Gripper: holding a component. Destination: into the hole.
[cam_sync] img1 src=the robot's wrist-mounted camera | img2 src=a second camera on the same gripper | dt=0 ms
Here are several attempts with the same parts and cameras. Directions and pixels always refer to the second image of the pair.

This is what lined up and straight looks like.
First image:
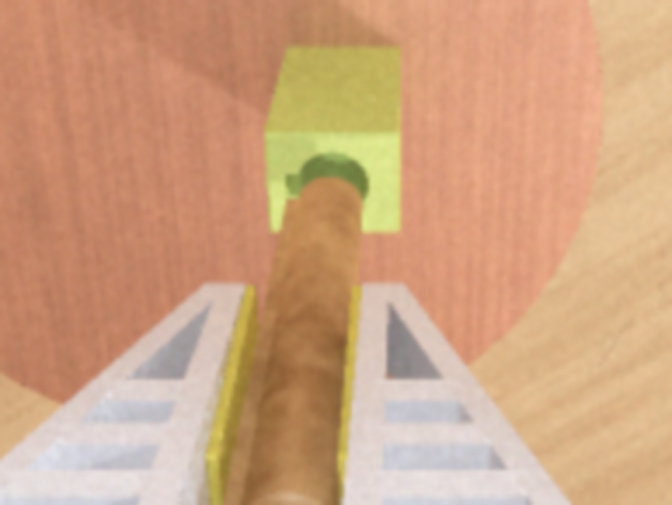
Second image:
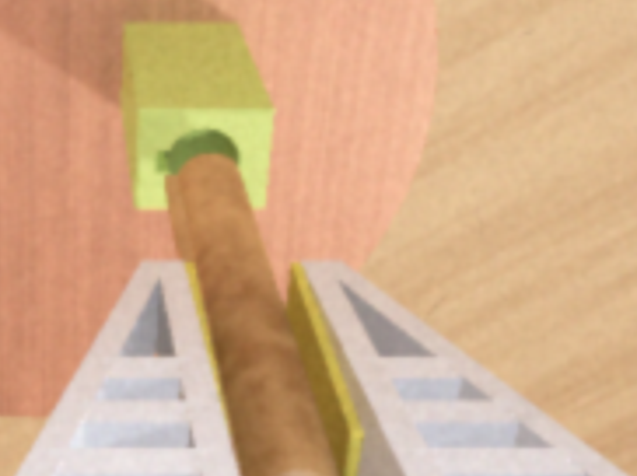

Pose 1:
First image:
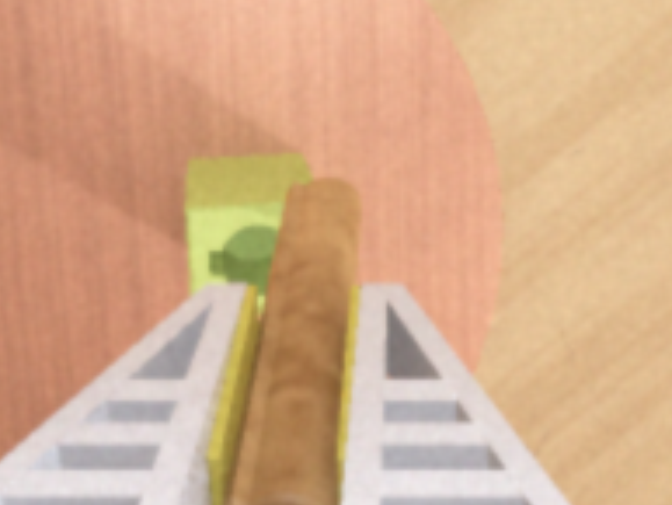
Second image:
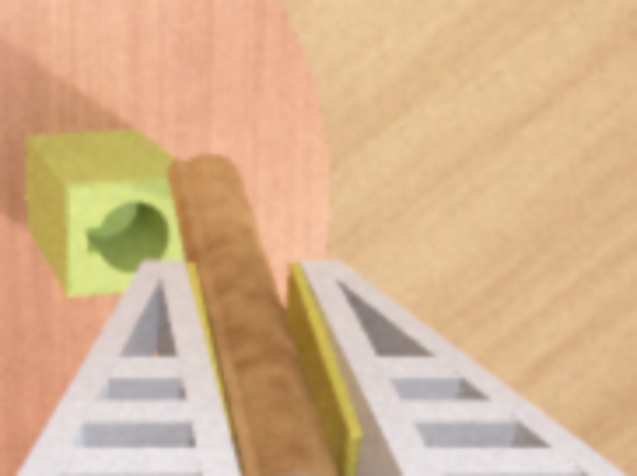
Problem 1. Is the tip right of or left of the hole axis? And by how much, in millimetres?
Right, 8.1 mm
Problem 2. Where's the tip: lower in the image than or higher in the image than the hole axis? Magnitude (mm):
Higher, 6.5 mm
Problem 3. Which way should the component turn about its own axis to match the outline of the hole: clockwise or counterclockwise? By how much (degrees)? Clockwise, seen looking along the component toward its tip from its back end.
Counterclockwise, 30°
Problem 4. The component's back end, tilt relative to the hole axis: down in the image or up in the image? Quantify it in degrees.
Down, 15°
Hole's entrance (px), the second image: (133, 237)
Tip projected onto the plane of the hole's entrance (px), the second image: (204, 178)
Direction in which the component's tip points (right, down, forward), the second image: [0.00, -0.44, 0.90]
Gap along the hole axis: 1.1 mm

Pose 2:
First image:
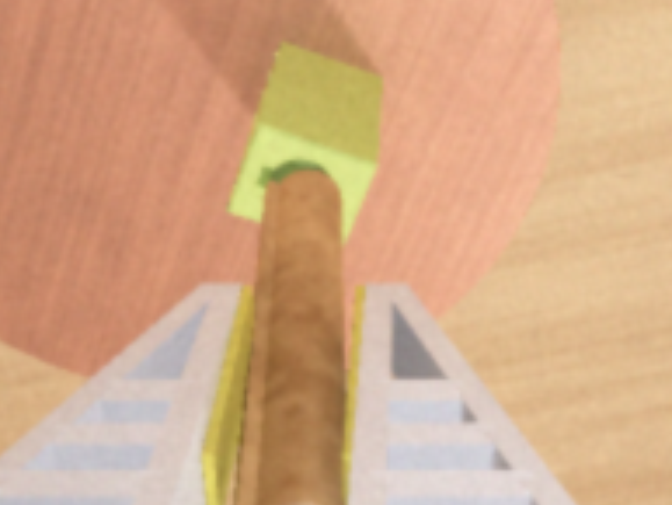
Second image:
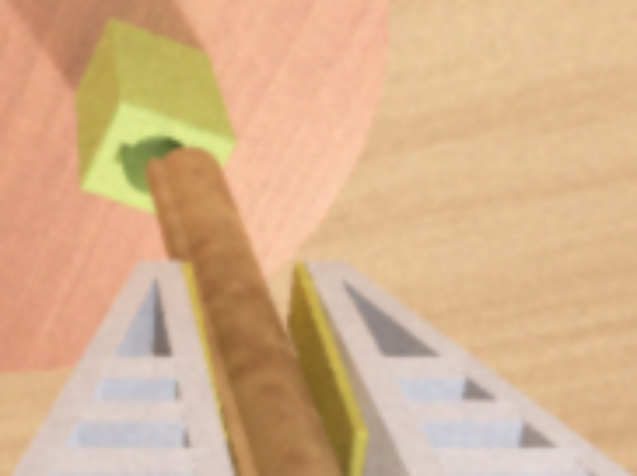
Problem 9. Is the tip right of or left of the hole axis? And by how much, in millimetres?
Right, 3.2 mm
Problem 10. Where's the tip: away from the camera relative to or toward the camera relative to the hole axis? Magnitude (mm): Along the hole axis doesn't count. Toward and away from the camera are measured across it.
Toward, 4.7 mm
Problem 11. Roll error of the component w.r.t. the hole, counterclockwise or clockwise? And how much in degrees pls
Counterclockwise, 2°
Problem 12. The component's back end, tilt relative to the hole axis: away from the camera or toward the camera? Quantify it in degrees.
Away, 3°
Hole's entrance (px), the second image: (157, 166)
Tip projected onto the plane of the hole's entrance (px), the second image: (177, 126)
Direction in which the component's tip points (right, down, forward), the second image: [-0.06, -0.47, 0.88]
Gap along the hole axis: 11.7 mm
